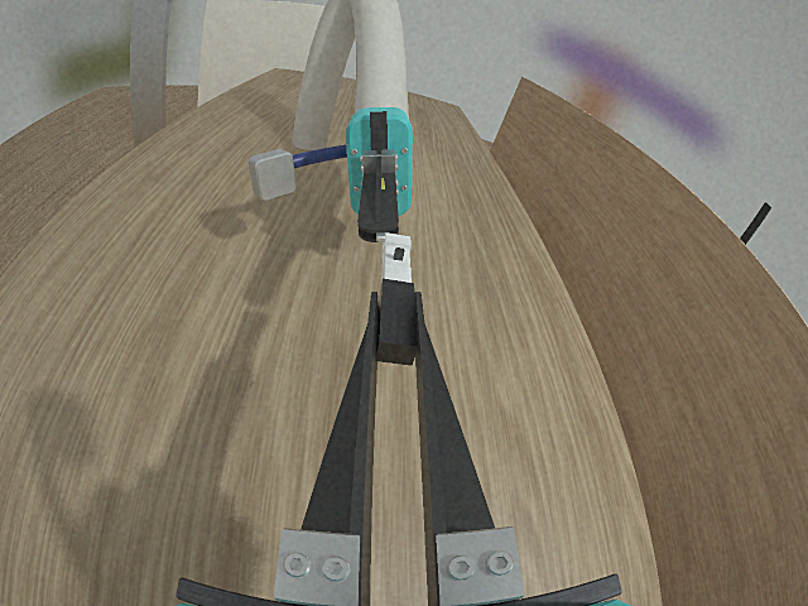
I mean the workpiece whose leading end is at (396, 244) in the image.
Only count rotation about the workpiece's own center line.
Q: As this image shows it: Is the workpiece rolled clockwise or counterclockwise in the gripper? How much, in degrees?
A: Clockwise, 11°
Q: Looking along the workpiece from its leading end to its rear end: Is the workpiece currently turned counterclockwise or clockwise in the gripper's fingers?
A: Counterclockwise
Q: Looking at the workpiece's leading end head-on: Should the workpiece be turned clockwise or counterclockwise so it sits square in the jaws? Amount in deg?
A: Clockwise, 11°
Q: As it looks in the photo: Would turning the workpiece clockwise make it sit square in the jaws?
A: No
